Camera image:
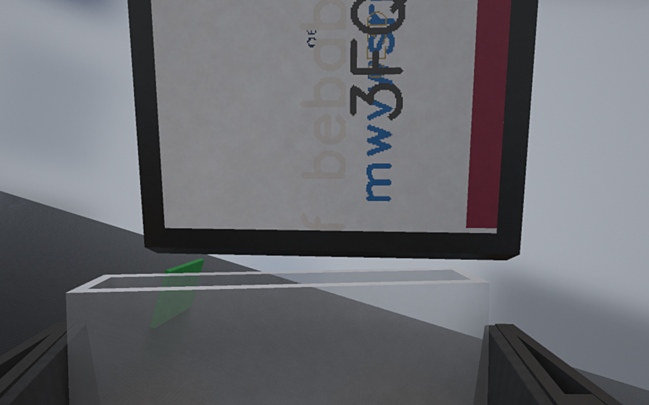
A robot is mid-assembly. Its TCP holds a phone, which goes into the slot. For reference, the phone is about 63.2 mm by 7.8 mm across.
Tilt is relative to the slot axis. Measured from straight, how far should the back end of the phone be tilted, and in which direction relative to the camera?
6°, away from the camera

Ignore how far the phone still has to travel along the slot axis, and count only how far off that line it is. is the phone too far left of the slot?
no

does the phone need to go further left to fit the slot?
yes

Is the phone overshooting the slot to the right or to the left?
right
